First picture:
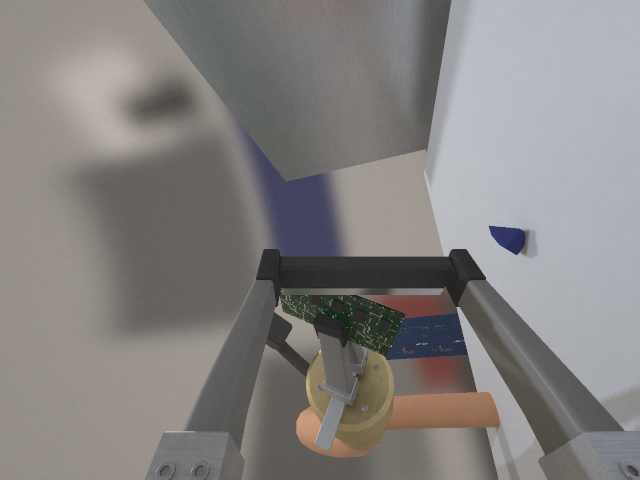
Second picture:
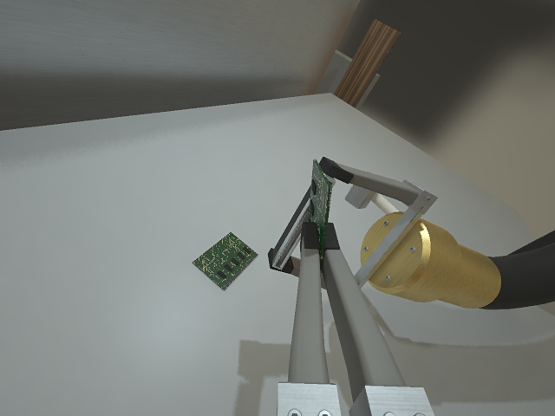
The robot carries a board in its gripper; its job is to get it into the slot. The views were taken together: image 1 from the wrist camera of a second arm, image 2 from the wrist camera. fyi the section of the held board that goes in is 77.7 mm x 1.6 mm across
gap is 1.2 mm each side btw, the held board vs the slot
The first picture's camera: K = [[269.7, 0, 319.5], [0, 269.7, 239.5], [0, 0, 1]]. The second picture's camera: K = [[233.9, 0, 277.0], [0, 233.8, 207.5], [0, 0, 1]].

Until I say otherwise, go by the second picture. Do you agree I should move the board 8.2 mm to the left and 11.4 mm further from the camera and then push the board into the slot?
Not yet. Twist the board 25° clockwise, as seen from its rear end. Then make that move, and push it straight in.

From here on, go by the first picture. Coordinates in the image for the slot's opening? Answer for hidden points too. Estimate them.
(360, 288)

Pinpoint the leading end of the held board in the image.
(334, 287)

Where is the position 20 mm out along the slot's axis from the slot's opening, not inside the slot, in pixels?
(356, 307)

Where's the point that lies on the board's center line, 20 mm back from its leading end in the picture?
(333, 306)

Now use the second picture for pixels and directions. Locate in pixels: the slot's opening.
(301, 227)

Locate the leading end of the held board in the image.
(309, 212)

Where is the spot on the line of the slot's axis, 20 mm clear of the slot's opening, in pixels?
(303, 242)

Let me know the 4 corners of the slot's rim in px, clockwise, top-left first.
(326, 180), (331, 183), (280, 267), (275, 265)

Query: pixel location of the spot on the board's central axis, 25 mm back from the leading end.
(314, 229)

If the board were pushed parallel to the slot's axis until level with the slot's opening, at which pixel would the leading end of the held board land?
(309, 212)

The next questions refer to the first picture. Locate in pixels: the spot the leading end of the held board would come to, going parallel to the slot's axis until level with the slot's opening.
(334, 287)

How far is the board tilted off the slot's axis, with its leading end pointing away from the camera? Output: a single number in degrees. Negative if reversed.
0
